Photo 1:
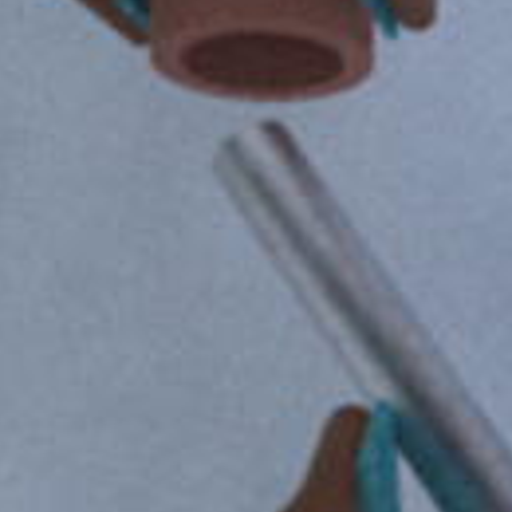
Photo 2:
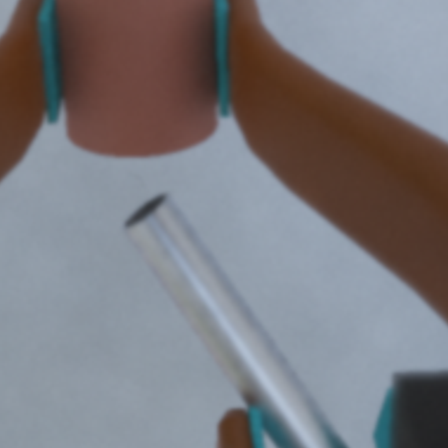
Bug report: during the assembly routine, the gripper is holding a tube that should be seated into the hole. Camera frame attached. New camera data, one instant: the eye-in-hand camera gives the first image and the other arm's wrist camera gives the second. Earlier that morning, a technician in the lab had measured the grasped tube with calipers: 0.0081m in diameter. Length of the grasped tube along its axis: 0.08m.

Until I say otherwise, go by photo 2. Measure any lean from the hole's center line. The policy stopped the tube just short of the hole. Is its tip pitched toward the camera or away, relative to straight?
Its tip is pitched away from the camera.

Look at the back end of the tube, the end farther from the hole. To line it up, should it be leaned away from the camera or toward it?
Away

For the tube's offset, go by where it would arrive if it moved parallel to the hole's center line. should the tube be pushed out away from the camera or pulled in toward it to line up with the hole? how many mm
pushed out away from the camera, 4.7 mm

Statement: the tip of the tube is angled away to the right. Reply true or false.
false

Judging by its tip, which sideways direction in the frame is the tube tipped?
Left
